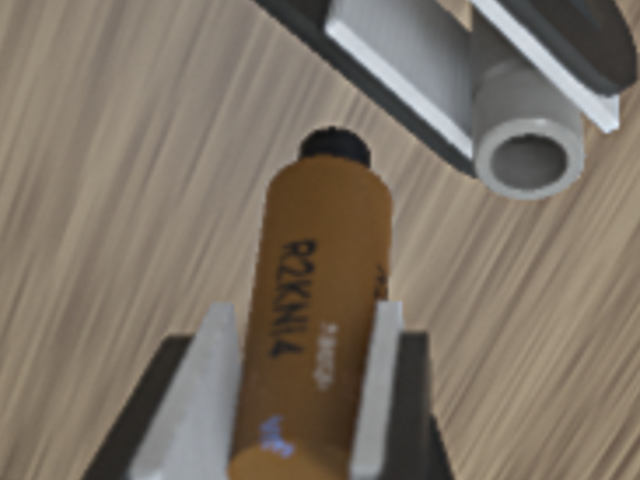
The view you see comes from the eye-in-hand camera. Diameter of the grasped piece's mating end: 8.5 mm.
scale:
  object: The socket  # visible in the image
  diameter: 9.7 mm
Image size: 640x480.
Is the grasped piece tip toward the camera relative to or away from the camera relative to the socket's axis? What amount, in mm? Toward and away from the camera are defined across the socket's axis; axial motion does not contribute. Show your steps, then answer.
Tip at (335, 152), socket at (529, 162)
Gap along the axis ≈ 1.0 mm
Pushed straight in, it lands at (335, 146)
Its miss has a component of 12.3 px toward the camera
Scale that way ≈ 5.94 px/mm
Offset = 12.3 / 5.94 = 2.1 mm
Answer: 2.1 mm toward
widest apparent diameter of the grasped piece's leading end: 68 px
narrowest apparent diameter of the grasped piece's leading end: 49 px
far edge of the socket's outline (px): (526, 190)
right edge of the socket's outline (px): (568, 163)
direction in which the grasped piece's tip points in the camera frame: [-0.02, -0.79, 0.61]
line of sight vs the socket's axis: 45°
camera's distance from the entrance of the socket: 15.2 cm
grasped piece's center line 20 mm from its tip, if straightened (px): (325, 280)
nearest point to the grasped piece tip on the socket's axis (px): (529, 168)
